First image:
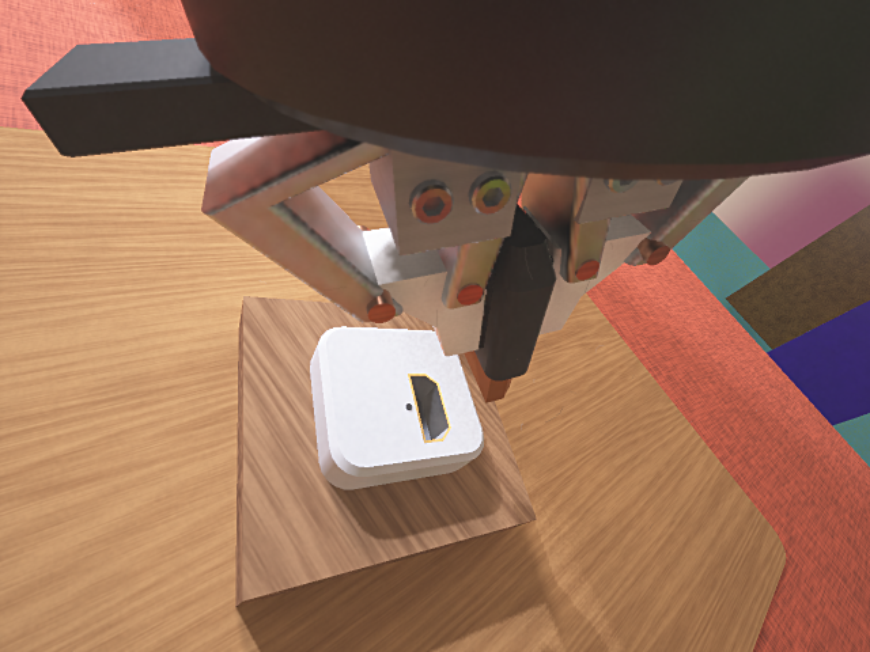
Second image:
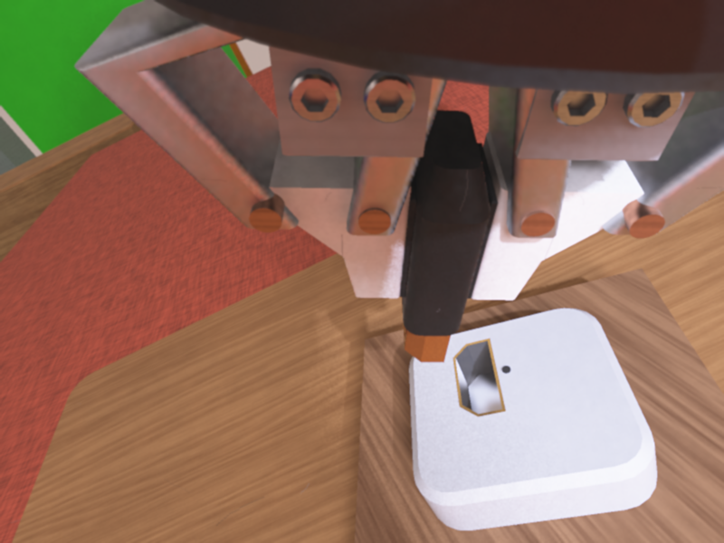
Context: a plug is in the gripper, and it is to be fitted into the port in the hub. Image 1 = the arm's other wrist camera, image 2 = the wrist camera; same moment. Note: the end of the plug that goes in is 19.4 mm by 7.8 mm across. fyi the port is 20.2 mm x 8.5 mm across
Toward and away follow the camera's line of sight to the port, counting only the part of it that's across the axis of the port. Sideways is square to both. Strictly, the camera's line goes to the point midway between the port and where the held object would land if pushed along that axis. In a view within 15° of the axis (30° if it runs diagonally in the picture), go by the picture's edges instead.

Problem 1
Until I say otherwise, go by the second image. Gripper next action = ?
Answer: Swing the plug's back end 20.7 deg to the left and 15.0 deg further from the camera, pivoting on its leading end. Shift the plug 6.4 mm to the right and 1.2 mm nearer to the camera. Then slide it straight in.
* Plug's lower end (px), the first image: [485, 369]
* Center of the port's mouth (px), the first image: [430, 405]
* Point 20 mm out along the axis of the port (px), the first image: [463, 373]
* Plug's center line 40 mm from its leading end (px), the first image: [507, 246]
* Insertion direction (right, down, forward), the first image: [-0.44, 0.57, 0.69]
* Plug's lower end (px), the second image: [421, 323]
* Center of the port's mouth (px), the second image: [476, 376]
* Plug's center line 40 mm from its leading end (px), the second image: [447, 169]
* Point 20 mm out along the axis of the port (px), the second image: [452, 319]
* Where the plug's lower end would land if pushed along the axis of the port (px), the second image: [449, 383]
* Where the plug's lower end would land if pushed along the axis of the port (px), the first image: [448, 403]

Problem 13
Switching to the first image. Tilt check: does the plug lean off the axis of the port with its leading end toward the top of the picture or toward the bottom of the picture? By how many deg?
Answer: Down, 20.6 deg

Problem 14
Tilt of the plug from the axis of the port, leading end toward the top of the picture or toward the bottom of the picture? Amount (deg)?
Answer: Down, 20.6 deg

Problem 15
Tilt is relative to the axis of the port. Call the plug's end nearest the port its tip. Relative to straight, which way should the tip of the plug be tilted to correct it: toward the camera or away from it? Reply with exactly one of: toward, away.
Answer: toward
